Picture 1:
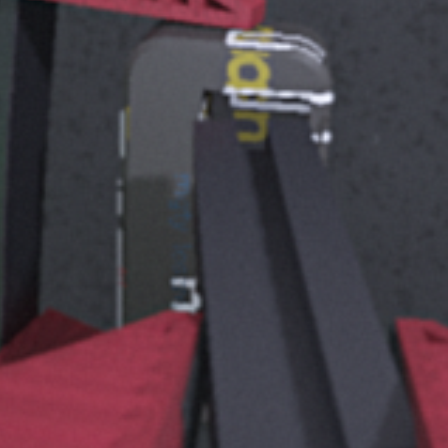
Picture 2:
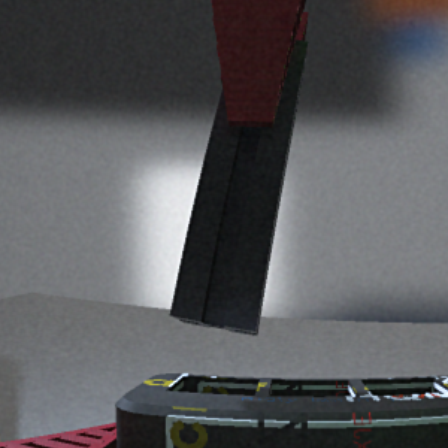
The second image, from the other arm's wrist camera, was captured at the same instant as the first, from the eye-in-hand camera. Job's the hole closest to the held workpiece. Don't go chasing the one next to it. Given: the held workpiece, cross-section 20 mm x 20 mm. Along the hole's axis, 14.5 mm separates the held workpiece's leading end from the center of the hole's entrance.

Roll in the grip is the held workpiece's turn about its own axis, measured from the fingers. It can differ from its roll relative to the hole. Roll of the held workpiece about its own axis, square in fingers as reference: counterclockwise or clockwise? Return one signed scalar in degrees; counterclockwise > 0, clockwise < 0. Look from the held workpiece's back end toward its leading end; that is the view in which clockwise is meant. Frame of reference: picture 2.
-1
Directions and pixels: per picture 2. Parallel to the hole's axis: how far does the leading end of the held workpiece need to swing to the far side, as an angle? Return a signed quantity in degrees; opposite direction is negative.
8
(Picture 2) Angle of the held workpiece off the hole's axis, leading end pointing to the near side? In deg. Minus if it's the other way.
8
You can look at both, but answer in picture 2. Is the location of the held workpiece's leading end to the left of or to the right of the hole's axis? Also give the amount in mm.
0.1 mm right
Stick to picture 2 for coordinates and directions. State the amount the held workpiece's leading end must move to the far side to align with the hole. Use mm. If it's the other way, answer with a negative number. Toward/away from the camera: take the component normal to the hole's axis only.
-0.2
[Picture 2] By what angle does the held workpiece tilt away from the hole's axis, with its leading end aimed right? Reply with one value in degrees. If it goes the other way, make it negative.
-9
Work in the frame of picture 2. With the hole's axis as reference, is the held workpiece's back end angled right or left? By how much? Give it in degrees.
9 degrees right
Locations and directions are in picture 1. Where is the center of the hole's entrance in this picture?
(253, 144)
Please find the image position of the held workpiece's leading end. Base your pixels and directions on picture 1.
(249, 170)
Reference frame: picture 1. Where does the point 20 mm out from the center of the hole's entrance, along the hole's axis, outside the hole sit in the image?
(246, 181)
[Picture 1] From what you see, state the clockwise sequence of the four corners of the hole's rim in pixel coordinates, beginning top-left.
(202, 89), (311, 97), (304, 197), (198, 189)
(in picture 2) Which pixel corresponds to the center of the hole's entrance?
(216, 384)
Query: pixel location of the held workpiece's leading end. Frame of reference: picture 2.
(216, 327)
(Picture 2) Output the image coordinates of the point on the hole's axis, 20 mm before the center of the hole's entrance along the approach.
(216, 305)
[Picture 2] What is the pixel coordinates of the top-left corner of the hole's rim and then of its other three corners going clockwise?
(165, 390), (183, 375), (260, 379), (254, 395)
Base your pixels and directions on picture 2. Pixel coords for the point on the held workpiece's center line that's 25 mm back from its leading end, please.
(234, 230)
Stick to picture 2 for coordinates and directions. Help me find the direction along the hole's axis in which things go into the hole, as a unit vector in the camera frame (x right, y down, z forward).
[-0.01, 0.98, -0.18]
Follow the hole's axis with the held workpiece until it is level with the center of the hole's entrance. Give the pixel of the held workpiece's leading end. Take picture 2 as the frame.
(216, 384)
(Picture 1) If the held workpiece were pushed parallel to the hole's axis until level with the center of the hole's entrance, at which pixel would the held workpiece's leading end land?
(254, 144)
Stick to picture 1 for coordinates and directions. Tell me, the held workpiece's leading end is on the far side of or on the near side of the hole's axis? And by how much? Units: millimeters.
0.0 mm
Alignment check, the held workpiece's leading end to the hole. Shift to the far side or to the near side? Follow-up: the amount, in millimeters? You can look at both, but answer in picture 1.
0.0 mm
